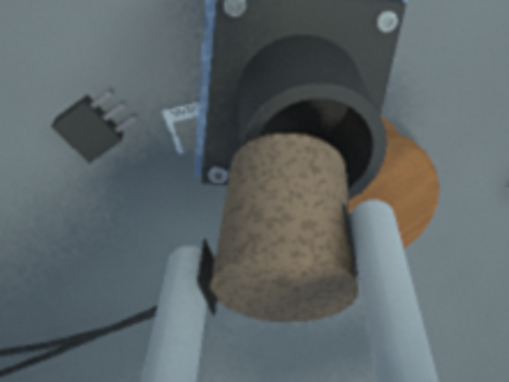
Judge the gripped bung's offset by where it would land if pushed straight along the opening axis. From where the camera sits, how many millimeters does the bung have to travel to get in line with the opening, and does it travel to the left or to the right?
8 mm, to the right
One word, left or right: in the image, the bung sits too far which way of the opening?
left
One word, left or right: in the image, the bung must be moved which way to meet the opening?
right
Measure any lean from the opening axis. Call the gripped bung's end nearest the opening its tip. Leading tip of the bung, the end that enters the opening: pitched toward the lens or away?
Toward the lens
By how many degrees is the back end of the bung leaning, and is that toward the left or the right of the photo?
10°, toward the left.
